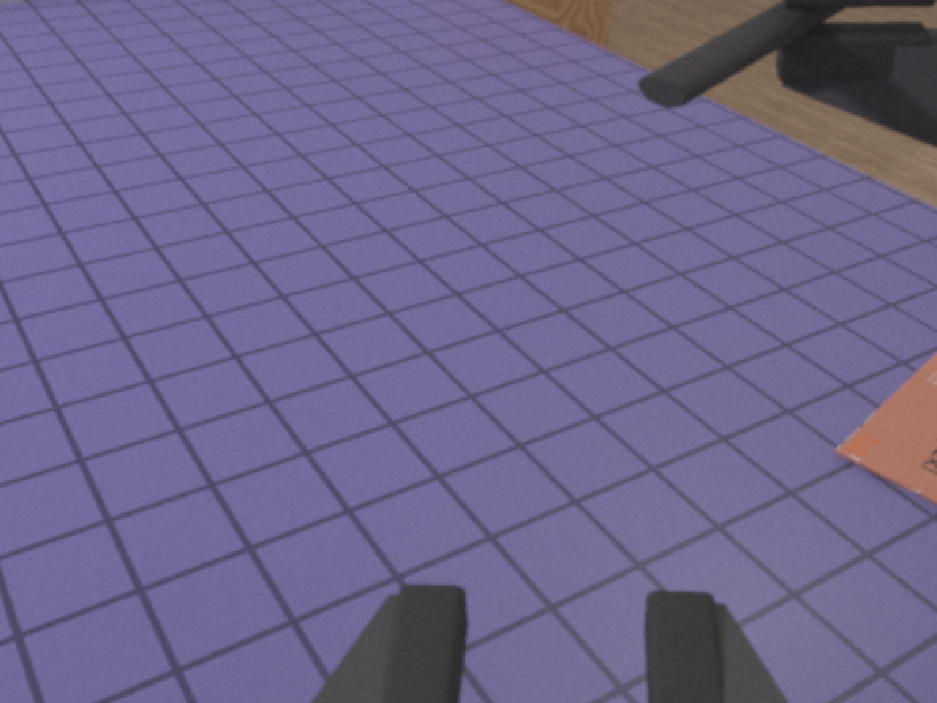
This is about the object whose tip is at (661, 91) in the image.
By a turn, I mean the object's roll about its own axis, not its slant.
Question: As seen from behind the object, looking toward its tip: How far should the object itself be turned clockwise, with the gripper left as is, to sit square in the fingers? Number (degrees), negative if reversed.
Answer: 4
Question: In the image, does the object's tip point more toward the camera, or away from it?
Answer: toward
